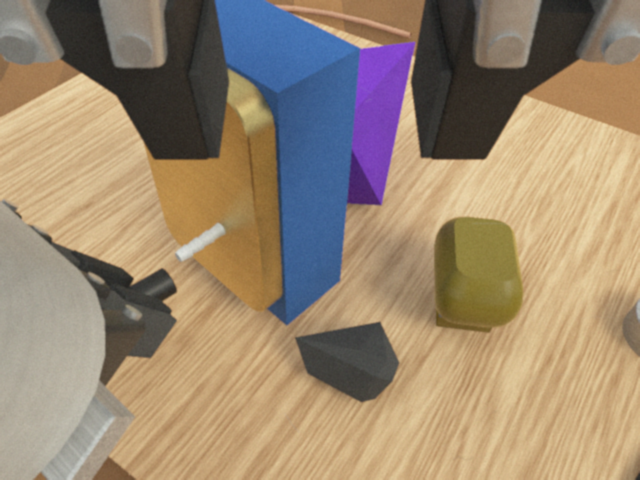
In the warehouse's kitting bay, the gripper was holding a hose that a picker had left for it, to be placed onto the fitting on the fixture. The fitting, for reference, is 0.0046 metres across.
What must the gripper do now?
Swing the hose's rear end 4 degrees down in the image and 3 degrees toward the camera, pivoting on its leading end. Move the hose 4.6 mm up in the image and 2.6 mm toward the camera. Then slide it straight on.
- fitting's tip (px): (178,257)
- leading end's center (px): (169,280)
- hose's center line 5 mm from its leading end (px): (156,288)
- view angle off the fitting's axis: 74 degrees
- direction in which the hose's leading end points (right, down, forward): [0.75, -0.48, 0.45]
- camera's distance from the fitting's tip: 18.4 cm
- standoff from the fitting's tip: 5.9 mm
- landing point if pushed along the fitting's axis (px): (184,270)
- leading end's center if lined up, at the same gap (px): (163,267)
